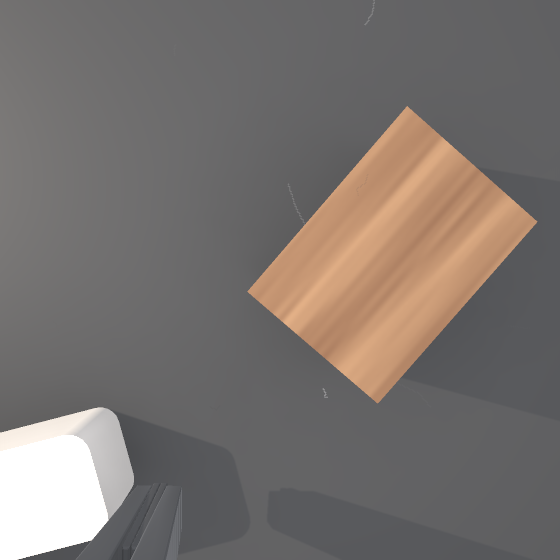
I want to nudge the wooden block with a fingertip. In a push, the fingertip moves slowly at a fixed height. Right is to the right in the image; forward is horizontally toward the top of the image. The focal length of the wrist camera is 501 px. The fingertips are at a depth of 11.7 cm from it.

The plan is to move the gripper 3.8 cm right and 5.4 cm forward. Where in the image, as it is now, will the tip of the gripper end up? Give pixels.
[322, 272]

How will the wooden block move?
It slides, and turns clockwise by about 10° (seen from above).
